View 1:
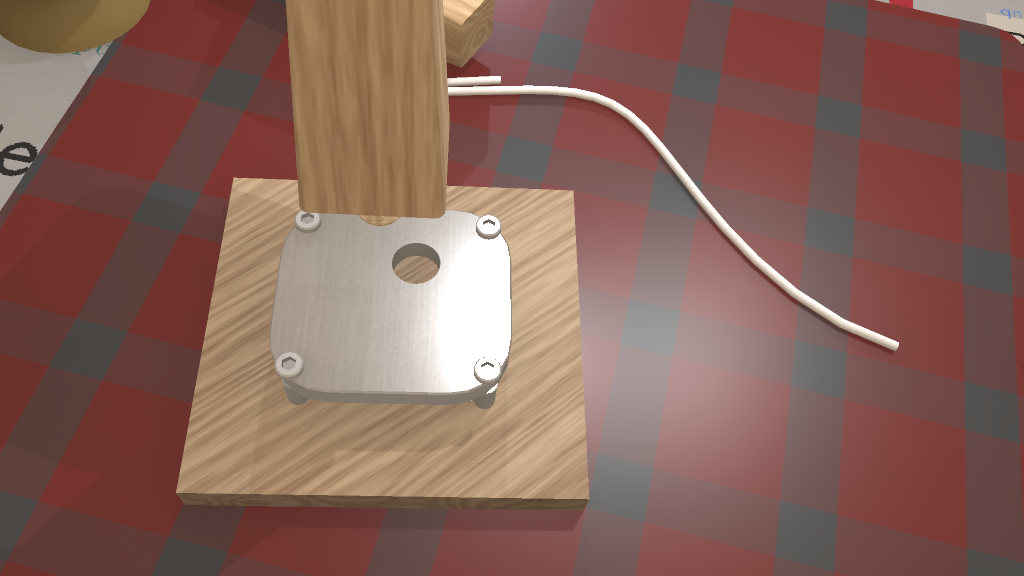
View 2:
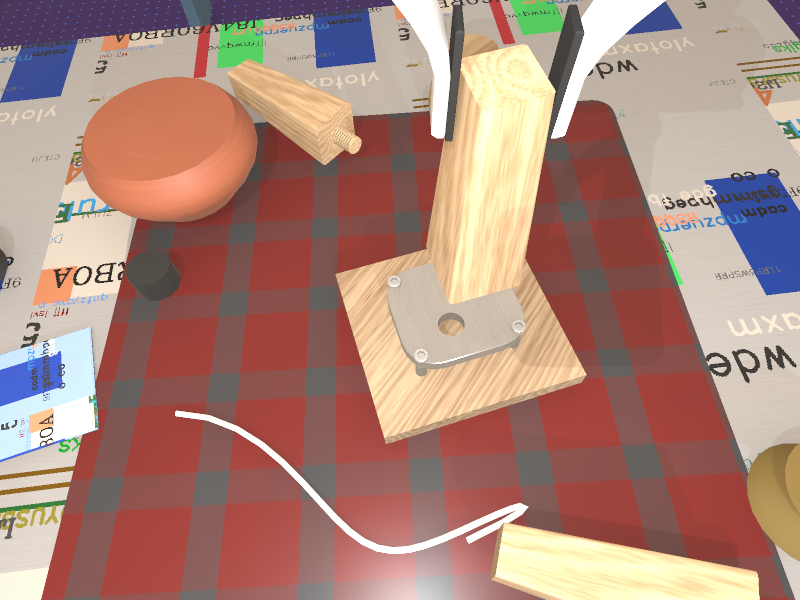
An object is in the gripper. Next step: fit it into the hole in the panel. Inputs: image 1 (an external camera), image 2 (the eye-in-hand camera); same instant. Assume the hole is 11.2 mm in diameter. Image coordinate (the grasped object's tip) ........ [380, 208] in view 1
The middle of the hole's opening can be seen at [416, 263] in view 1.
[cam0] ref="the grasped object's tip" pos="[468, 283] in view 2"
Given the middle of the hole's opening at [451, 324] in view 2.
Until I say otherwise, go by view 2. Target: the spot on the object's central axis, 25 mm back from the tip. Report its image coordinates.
[475, 247]
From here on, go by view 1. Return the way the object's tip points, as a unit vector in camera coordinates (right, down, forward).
[-0.08, 0.56, 0.82]
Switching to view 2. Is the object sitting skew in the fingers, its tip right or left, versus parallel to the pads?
right
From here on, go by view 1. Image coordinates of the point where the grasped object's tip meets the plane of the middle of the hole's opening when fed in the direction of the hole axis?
[385, 270]
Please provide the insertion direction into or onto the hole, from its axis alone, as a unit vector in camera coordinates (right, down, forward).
[-0.07, 0.51, 0.86]
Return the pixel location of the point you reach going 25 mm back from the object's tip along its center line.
[375, 122]
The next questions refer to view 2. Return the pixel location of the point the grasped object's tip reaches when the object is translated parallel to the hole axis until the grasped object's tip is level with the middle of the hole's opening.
[464, 315]
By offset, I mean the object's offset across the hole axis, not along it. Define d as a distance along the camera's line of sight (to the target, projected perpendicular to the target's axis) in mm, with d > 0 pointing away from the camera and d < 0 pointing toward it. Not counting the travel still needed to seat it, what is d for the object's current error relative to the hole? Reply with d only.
5.0
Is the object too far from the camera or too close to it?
Too far from the camera, by 5.0 mm.
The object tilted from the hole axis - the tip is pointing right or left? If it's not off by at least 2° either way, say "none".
none
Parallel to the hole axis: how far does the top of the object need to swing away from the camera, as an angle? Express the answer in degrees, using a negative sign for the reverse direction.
3
